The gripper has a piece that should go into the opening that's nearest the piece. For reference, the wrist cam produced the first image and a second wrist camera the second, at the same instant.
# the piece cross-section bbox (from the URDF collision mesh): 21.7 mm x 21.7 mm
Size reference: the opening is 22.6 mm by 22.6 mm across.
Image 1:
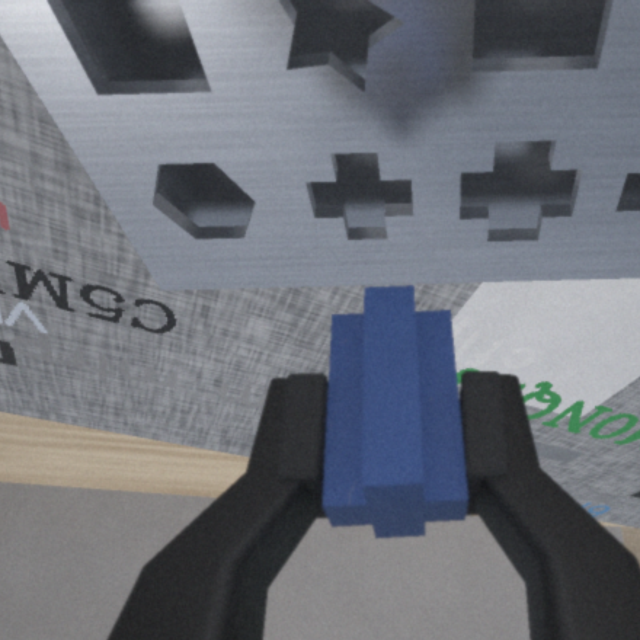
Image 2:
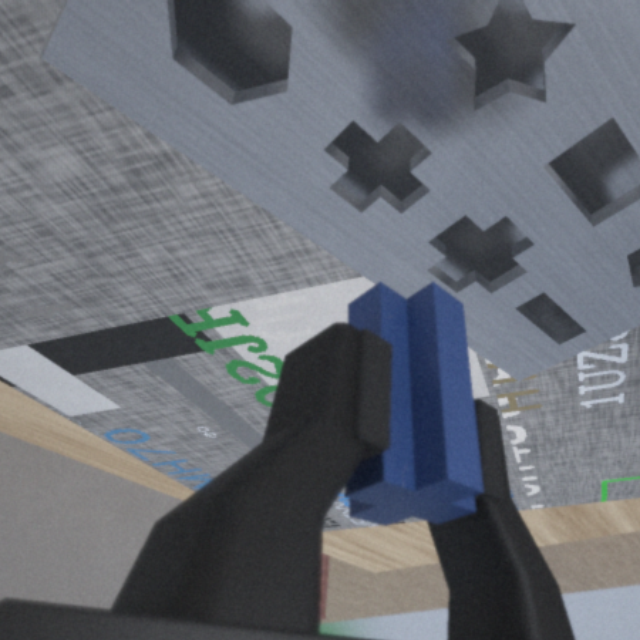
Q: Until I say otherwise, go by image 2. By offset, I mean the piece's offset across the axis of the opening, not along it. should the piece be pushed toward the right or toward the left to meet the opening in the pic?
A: toward the left
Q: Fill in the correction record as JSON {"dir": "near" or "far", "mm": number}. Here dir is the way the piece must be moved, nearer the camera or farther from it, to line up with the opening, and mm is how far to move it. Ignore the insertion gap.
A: {"dir": "near", "mm": 4.8}
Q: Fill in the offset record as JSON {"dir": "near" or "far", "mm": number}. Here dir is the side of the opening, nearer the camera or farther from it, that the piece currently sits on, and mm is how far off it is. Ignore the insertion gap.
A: {"dir": "far", "mm": 4.8}
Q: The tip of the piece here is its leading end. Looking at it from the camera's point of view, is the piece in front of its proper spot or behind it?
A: behind
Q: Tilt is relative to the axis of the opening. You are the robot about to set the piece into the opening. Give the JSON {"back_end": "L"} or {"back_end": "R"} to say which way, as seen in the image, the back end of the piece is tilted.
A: {"back_end": "R"}
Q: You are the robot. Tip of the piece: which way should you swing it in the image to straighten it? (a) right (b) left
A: a
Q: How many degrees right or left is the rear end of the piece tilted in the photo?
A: 2° right.
